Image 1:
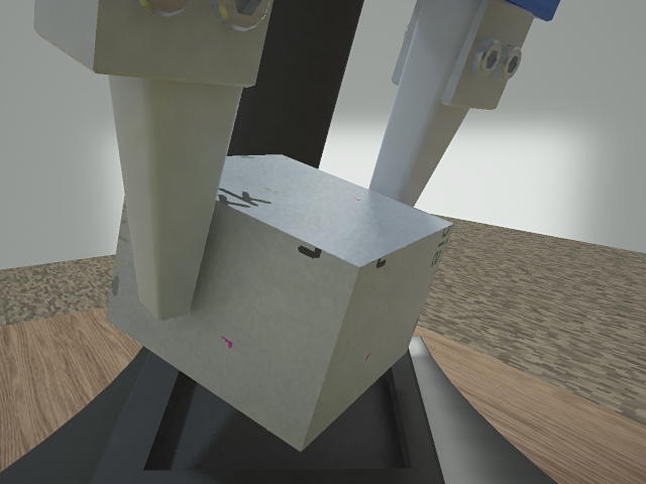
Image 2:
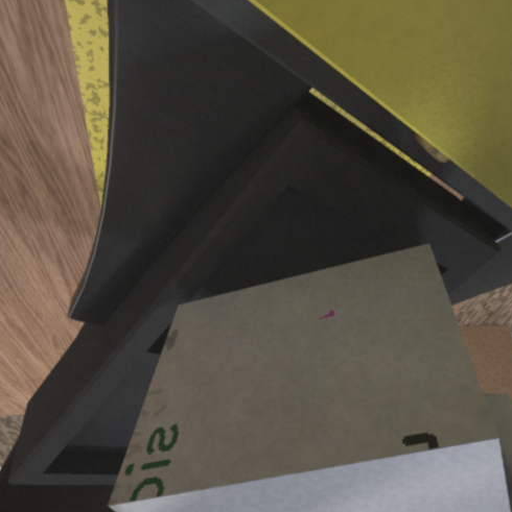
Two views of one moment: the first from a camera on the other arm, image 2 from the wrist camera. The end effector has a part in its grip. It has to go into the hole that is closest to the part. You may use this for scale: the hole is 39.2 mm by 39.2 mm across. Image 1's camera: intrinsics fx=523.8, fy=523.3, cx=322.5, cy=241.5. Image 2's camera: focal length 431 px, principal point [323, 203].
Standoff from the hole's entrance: 9.9 mm
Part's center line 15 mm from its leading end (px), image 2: [340, 450]
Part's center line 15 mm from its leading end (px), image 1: [291, 258]
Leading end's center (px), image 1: [270, 337]
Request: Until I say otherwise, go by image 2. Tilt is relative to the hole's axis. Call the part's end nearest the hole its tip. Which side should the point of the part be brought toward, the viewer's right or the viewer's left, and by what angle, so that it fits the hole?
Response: The viewer's left, 13°
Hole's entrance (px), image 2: [306, 307]
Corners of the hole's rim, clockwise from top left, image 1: [197, 319], [381, 319], [412, 468], [143, 470]
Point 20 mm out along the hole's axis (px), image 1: [282, 283]
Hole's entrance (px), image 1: [285, 380]
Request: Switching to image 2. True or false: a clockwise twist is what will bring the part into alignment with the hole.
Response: False
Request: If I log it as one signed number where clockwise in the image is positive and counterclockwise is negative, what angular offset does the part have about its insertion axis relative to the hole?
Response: 32°
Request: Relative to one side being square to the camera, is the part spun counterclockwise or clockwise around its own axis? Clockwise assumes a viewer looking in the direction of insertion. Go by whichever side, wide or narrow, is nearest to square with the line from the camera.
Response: Counterclockwise
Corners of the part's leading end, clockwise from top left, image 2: [178, 304], [429, 243], [463, 397], [270, 434]
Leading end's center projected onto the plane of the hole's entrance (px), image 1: [272, 383]
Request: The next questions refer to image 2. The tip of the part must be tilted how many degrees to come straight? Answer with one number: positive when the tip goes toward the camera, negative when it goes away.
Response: +9°
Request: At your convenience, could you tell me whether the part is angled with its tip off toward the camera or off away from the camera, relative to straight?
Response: Away
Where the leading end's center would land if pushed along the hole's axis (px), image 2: [319, 307]
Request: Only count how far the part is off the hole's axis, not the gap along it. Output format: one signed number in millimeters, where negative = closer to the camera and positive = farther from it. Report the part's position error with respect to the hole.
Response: 1.2
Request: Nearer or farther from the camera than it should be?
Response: farther
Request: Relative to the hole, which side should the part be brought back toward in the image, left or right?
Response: Left
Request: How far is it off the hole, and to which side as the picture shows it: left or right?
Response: 2.2 mm to the right
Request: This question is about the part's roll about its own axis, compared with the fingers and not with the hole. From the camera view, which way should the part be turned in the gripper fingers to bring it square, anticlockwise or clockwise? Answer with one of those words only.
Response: clockwise
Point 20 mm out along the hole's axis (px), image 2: [340, 418]
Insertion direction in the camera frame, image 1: [-0.01, 0.91, 0.42]
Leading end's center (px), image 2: [335, 355]
